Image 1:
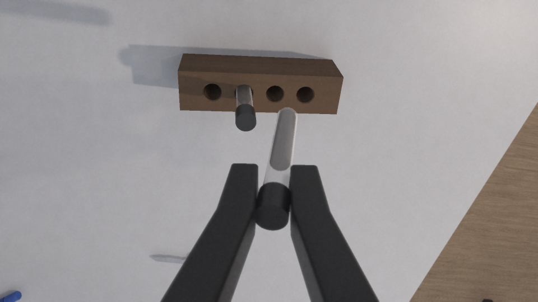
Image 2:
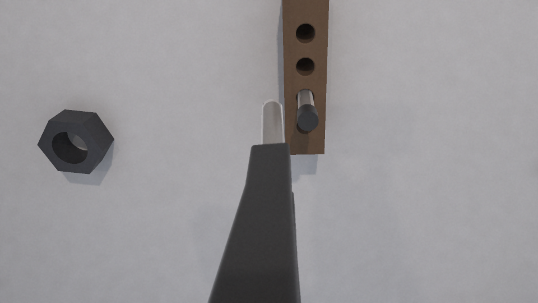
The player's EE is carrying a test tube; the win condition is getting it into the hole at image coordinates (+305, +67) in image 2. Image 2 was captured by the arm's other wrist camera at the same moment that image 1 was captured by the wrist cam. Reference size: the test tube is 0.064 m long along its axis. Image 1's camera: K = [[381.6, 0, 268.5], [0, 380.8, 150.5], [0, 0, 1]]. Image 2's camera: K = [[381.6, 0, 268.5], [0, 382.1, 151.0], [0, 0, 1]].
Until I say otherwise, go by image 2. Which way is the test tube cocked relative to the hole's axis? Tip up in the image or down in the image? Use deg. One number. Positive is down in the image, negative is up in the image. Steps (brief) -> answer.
Tip at (272, 107)
20 mm back along its center line: (272, 134)
If it were straight, that would be at (270, 125)
The difference has a component of 9.3 px down in the image
At about 2.35 px/mm, that's 9.3 / 2.35 = 4.0 mm
Its back end leans asin(4.0 / 20) = 12° that way, so its tip points up in the image
Answer: -12
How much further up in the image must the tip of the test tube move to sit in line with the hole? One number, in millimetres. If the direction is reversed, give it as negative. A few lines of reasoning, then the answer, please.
Tip at (272, 107), hole at (305, 67)
Gap along the axis ≈ 59.3 mm
Pushed straight in, it lands at (275, 70)
Its miss has a component of 3.9 px down in the image
Scale that way ≈ 1.74 px/mm
Offset = 3.9 / 1.74 = 2.2 mm
Answer: 2.2
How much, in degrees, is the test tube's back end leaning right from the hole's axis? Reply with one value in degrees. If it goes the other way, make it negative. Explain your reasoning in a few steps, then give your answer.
Tip at (272, 107)
20 mm back along its center line: (272, 134)
If it were straight, that would be at (270, 125)
The difference has a component of 2.4 px right
At about 2.56 px/mm, that's 2.4 / 2.56 = 0.9 mm
Its back end leans asin(0.9 / 20) = 3° that way, so its tip points left
Answer: 3
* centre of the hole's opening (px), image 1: (274, 94)
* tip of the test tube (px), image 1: (287, 115)
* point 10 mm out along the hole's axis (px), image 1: (276, 101)
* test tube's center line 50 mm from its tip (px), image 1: (275, 188)
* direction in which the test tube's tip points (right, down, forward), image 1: [0.12, -0.56, 0.82]
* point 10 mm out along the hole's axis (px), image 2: (306, 71)
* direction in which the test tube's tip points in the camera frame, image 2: [0.00, -0.62, 0.78]
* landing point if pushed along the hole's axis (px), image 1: (274, 67)
